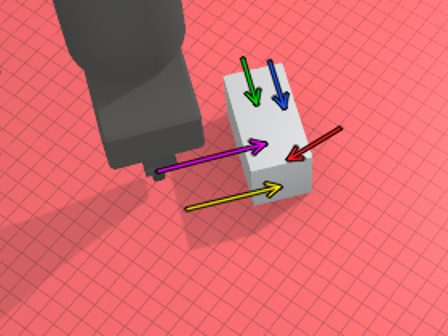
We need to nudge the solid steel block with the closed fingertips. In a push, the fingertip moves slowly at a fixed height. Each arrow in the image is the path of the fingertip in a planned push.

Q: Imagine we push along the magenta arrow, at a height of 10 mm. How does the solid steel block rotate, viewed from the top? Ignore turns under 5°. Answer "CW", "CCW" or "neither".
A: neither

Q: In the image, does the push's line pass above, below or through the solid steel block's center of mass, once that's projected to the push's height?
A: Through it

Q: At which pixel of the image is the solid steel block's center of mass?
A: (267, 134)

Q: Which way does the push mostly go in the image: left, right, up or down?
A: right
